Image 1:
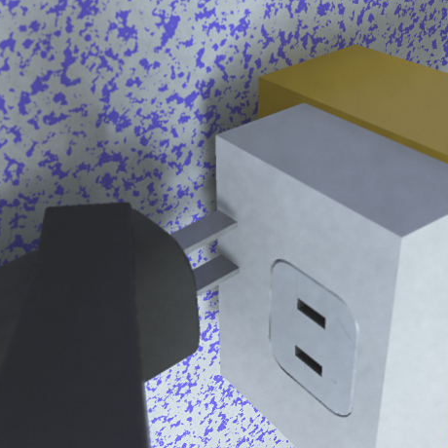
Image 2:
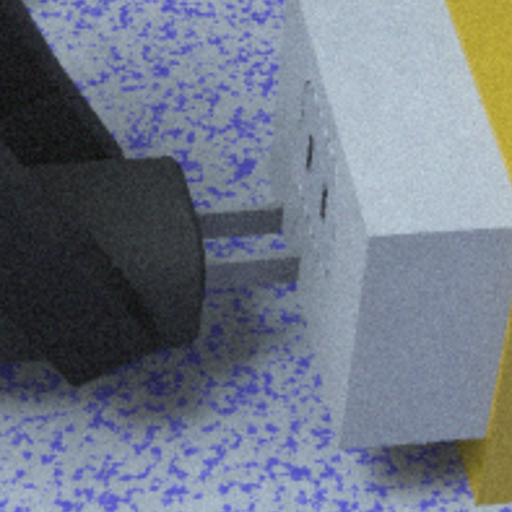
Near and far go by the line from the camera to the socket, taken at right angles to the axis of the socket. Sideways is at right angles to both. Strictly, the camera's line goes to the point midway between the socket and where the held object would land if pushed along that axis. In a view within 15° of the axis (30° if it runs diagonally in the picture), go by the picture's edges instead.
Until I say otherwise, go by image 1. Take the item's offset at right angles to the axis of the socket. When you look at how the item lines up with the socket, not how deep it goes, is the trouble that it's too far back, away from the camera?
Yes
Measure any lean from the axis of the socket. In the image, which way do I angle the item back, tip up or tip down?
Tip down
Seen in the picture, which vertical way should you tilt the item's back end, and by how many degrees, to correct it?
Up, 4°
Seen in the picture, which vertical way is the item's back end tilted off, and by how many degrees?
Down, 4°
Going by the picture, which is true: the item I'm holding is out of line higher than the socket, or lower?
higher
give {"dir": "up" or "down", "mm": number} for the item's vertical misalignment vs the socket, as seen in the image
{"dir": "up", "mm": 25}
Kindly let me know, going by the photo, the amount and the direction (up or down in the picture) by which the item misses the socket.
Up, 25 mm
